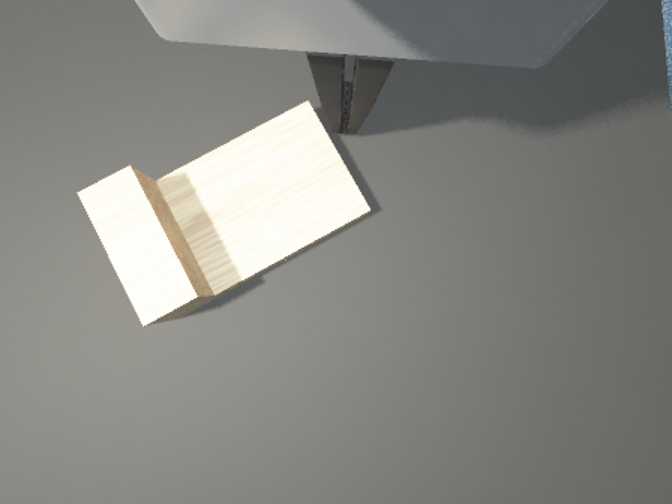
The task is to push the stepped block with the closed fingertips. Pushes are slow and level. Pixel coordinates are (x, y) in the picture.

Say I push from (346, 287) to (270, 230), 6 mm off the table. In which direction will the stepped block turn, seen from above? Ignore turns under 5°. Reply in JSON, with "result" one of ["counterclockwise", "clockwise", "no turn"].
{"result": "counterclockwise"}

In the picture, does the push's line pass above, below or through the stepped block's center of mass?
Above it

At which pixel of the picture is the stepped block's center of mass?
(214, 221)

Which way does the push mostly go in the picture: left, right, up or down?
left
